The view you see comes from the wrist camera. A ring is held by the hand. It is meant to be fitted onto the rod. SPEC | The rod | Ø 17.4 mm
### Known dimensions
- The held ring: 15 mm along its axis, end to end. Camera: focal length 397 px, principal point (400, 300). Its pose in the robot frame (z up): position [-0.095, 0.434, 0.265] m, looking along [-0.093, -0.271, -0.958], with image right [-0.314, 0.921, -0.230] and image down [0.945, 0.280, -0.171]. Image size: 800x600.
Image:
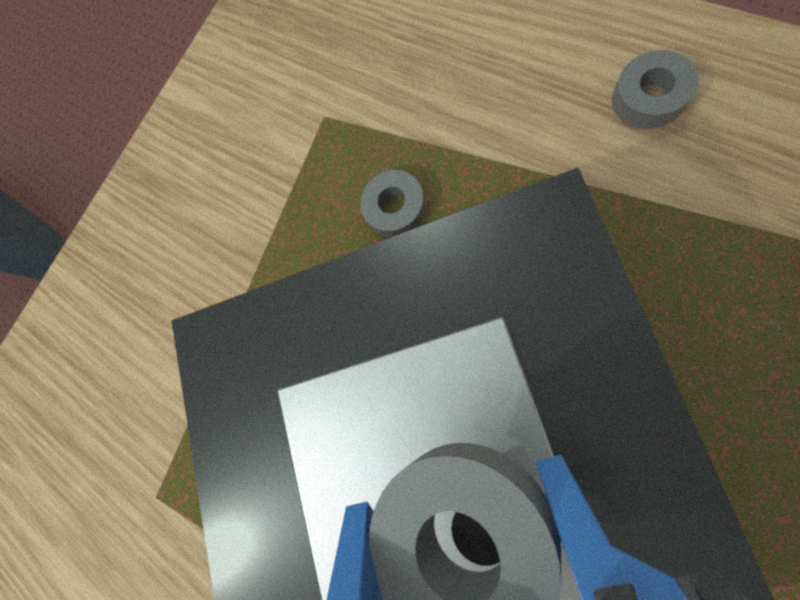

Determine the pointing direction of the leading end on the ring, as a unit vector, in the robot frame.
[-0.10, 0.13, -0.99]

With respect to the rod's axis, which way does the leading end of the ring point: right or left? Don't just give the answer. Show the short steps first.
Leading end at (470, 529)
10 mm back along its center line: (461, 547)
If it were straight, that would be at (468, 545)
The difference has a component of 6.4 px left
At about 4.32 px/mm, that's 6.4 / 4.32 = 1.5 mm
Its tail end leans asin(1.5 / 10) = 9° that way, so its leading end points right
Answer: right

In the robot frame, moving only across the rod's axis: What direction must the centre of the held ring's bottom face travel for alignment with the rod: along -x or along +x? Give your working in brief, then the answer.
Move right ≈ 3.0 mm, along [-0.17, 0.98, 0.00]
Move to the far side ≈ 3.2 mm, along [0.98, 0.17, 0.00]
x: 3.0 × -0.17 + 3.2 × 0.98 = 2.6 mm
Answer: +x

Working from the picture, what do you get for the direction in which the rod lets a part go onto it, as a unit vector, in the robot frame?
[0.00, 0.00, -1.00]

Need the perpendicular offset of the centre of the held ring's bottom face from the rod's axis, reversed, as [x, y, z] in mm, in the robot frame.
[2.7, 3.5, 0.0]

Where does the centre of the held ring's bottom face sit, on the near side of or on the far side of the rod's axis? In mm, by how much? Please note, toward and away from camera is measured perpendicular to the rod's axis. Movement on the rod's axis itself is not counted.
near side, 3.2 mm

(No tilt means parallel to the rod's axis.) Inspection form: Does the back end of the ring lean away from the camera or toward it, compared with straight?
The back end leans 4° away from the camera.
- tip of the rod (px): (481, 532)
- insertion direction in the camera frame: [0.23, 0.17, 0.96]
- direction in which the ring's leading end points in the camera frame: [0.38, 0.11, 0.92]
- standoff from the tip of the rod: 9.2 mm
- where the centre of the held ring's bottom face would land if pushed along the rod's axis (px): (472, 517)
